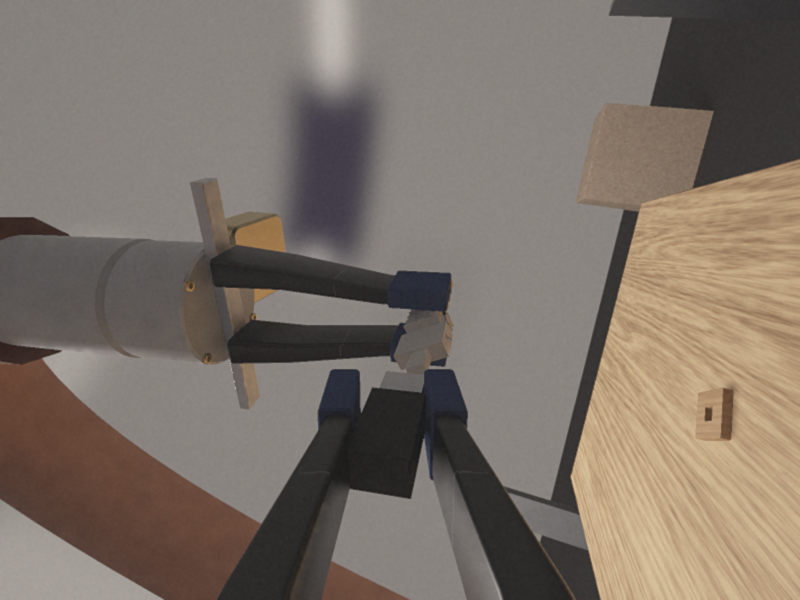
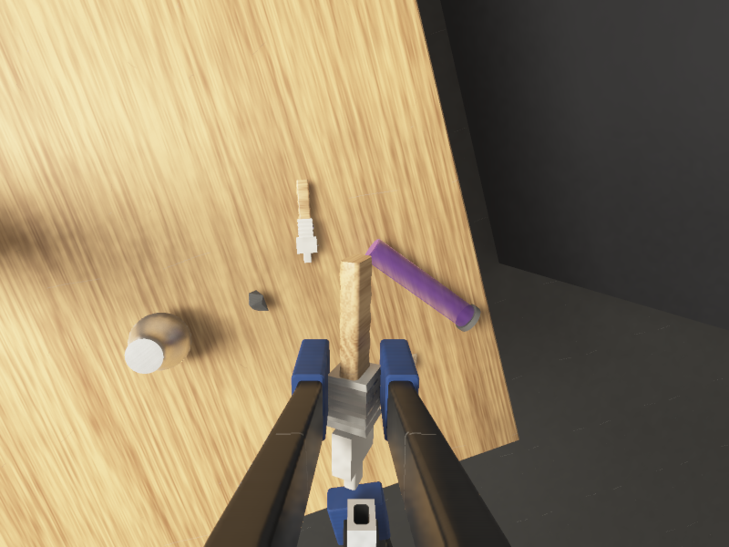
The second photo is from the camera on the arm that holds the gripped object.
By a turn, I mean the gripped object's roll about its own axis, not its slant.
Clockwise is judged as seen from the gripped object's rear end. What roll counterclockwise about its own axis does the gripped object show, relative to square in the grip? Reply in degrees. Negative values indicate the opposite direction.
-24

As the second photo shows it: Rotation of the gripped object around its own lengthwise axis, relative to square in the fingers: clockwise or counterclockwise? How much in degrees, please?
Clockwise, 24°

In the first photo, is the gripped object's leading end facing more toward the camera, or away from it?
Toward

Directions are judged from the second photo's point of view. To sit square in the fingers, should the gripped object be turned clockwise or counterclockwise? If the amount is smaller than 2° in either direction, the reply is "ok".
Counterclockwise

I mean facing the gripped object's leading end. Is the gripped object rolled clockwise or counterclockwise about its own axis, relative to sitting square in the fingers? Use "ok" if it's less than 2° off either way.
Counterclockwise
